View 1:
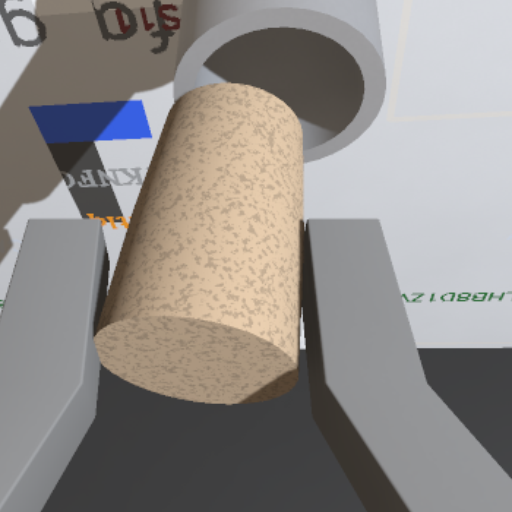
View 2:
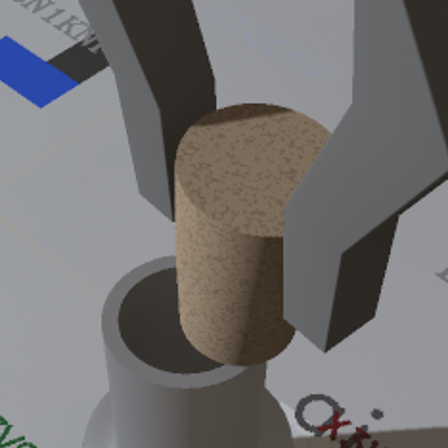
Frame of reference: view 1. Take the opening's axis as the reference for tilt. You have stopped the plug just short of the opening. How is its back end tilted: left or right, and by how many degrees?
Left, 5°

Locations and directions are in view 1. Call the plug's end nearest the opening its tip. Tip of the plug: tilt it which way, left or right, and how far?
5° to the left

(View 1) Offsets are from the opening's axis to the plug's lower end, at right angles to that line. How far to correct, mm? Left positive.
-6.8 mm

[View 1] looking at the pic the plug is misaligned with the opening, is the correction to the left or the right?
to the right

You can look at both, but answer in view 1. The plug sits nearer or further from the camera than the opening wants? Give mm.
Further, 7.0 mm.

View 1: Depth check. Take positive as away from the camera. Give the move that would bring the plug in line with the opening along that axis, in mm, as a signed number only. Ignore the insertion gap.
-7.0

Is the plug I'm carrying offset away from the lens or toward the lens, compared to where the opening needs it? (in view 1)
It's offset away from the lens.
